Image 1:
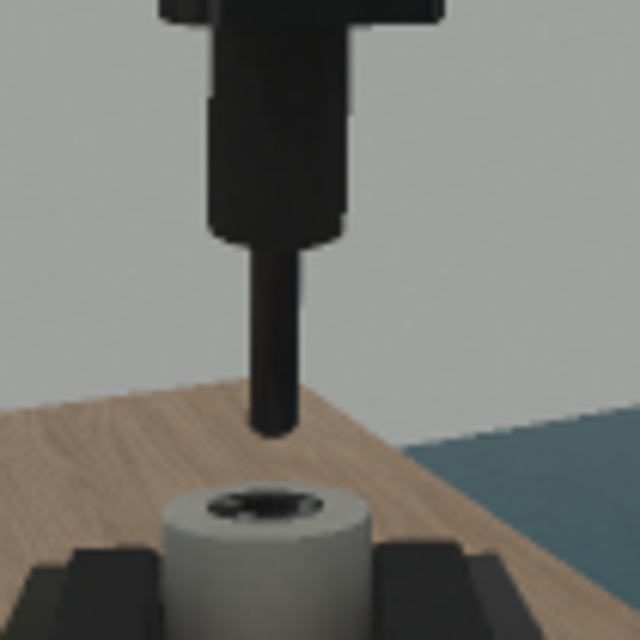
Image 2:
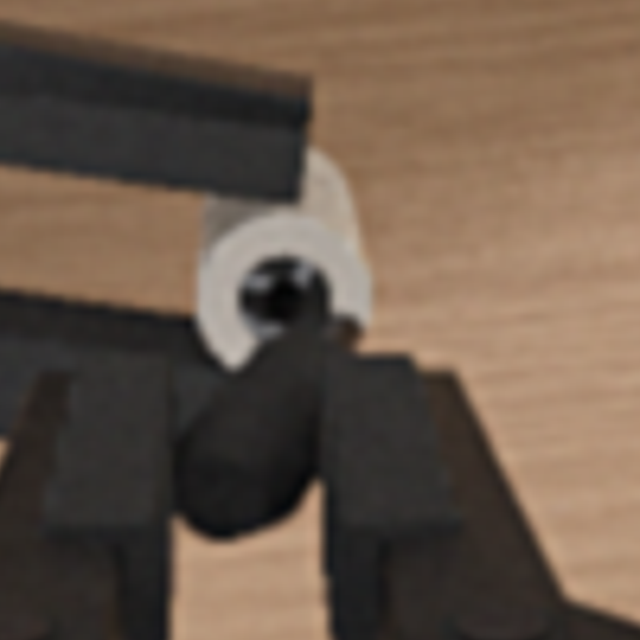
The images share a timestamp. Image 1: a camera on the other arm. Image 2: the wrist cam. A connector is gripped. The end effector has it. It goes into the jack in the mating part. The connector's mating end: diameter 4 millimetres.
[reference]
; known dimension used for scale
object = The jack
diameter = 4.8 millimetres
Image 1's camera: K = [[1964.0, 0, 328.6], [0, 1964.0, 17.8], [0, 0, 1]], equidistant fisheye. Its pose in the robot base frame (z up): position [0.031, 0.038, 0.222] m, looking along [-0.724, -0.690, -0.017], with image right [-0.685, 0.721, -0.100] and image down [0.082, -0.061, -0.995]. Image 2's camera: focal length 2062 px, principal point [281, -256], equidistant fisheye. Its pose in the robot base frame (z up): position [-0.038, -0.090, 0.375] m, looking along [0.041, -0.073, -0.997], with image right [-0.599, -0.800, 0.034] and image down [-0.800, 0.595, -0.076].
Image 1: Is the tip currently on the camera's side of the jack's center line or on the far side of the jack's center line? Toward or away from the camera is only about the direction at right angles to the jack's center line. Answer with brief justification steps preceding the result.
Image 1: tip at [272, 430], jack at [265, 506]
Image 2: tip at [344, 330], jack at [284, 301]
Let g be the gap along the axis, d the offset away from image 1's camera, and s the offset to the right in image 1
s ≈ 0.7 mm
In image 1 it looks 6.2 mm out along the axis: 0.97 g + 0.26 d = 6.2
In image 2 it looks 5.2 mm across the axis (right is positive): 0.98 d - 0.22 s = 5.2
Solving: g = 4.9 mm, d = 5.5 mm
Final answer: far side
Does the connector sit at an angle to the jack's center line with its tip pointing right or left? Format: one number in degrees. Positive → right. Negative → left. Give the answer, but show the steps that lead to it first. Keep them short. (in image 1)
Tip at [272, 430]
30 mm back along its center line: [279, 78]
If it were straight, that would be at [265, 62]
The difference has a component of 13.2 px right
At about 12.82 px/mm, that's 13.2 / 12.82 = 1.0 mm
Its back end leans asin(1.0 / 30) = 2° that way, so its tip points left
Final answer: -2
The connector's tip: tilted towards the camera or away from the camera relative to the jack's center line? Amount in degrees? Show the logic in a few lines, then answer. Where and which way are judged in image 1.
If it were straight, the connector would be seen about 77° from end-on
It's seen about 63° from end-on
Its back end leans 77 - 63 = 14° towards the camera, so its tip points away from the camera
Final answer: away, 14°
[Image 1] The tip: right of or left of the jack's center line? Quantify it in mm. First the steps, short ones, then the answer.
Tip at [272, 430], jack at [265, 506]
Gap along the axis ≈ 4.9 mm
Pushed straight in, it lands at [273, 488]
Its miss has a component of 9.3 px right
Scale that way ≈ 12.45 px/mm
Offset = 9.3 / 12.45 = 0.7 mm
Final answer: right, 0.7 mm
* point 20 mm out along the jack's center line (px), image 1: [259, 257]
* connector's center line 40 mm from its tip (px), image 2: [235, 478]
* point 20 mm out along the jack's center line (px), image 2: [290, 364]
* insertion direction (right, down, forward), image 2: [-0.02, -0.01, 1.00]
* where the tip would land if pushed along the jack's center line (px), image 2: [341, 315]
